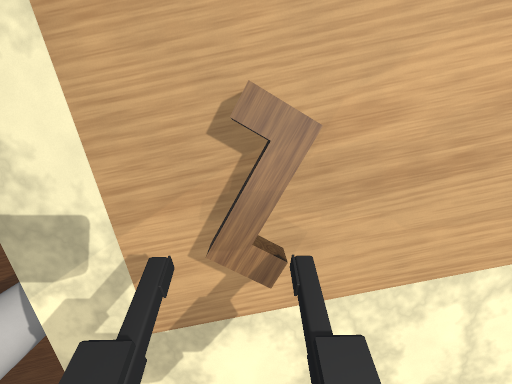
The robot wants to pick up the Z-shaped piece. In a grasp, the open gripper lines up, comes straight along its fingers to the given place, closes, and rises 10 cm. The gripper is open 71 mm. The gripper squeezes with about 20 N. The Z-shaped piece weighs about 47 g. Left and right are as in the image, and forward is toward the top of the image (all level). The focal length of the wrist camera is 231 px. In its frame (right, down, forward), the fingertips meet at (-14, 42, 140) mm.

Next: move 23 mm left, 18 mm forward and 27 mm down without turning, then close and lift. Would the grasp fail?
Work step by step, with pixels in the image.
Open fingertips: (149, 218) and (251, 217)
Their height above the table: 6 mm
Way in: a finger hits the Z-shaped piece at (253, 245).
Answer: Yes

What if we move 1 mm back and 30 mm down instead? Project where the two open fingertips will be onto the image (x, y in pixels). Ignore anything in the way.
(185, 241) and (283, 241)

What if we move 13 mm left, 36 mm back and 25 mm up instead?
(138, 349) and (273, 346)
